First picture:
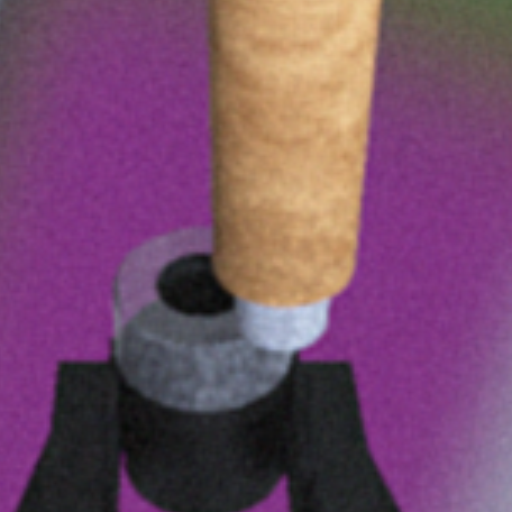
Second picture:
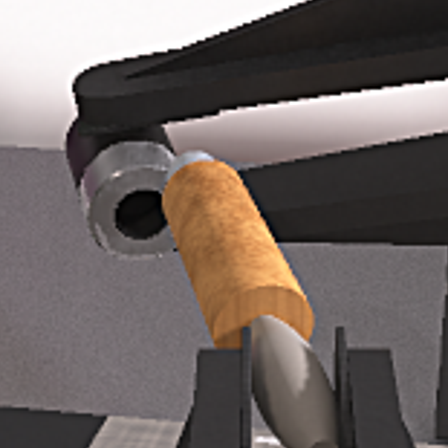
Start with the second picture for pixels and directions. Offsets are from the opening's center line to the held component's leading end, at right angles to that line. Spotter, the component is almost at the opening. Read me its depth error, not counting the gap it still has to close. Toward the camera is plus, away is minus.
+5 mm
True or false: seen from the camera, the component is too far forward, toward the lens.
True
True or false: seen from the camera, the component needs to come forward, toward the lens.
False
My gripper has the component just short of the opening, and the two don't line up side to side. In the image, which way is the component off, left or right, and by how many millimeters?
Right, 9 mm
